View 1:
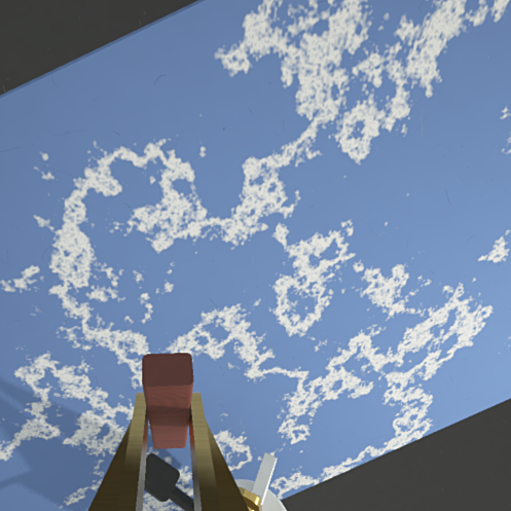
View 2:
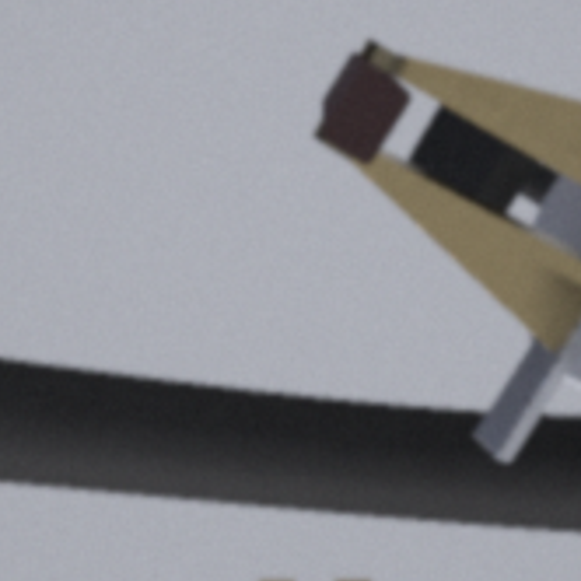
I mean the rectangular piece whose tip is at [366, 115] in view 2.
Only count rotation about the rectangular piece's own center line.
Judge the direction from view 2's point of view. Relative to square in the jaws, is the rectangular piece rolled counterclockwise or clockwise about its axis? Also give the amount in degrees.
2 degrees clockwise
